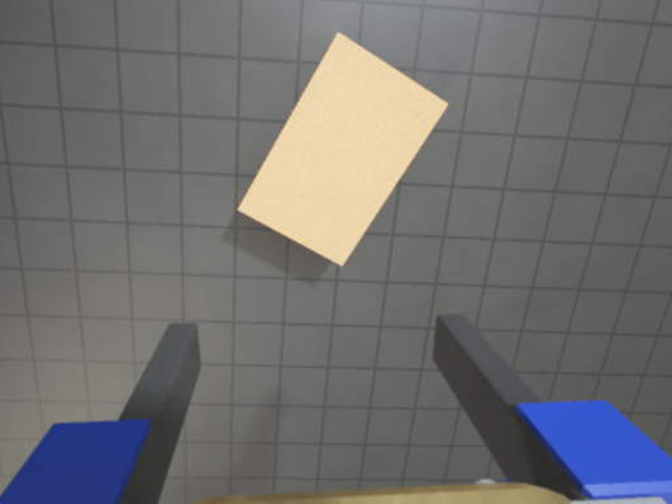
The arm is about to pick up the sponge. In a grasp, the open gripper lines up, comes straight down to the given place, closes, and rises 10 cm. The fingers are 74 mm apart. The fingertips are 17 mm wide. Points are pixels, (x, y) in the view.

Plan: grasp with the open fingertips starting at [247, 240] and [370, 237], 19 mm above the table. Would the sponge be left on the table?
Yes
